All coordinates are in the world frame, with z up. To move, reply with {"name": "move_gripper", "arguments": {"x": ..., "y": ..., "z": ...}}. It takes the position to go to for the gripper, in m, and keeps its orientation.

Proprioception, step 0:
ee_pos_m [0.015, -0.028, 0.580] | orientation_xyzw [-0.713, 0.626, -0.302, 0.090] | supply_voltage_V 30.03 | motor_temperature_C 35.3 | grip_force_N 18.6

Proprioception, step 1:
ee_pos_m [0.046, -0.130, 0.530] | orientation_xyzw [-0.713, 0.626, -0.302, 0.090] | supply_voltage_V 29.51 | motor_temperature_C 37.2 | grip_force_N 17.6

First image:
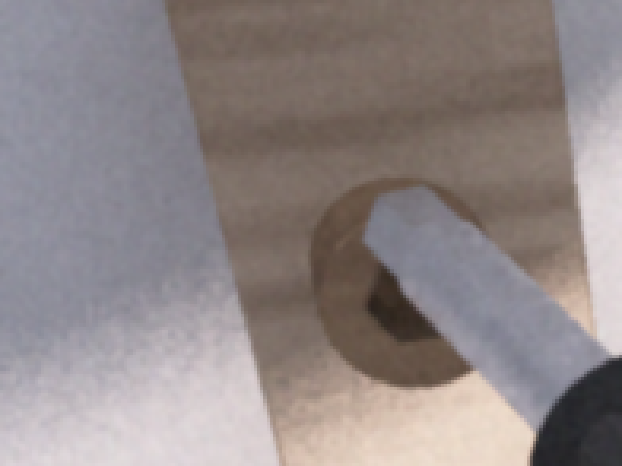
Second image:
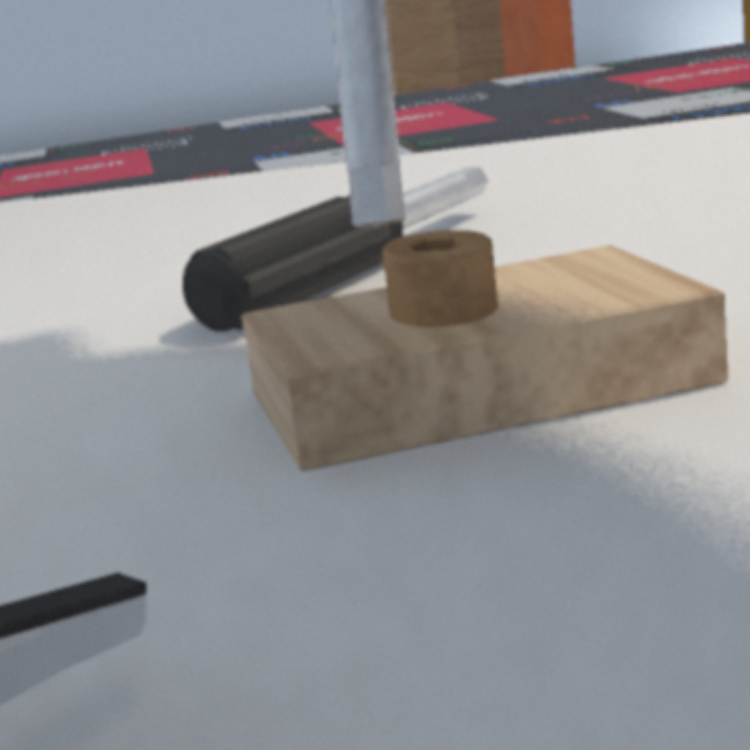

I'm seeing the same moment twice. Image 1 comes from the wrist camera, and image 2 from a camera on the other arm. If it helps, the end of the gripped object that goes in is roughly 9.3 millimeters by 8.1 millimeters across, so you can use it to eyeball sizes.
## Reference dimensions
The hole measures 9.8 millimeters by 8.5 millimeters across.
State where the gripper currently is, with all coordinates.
[0.046, -0.130, 0.530]
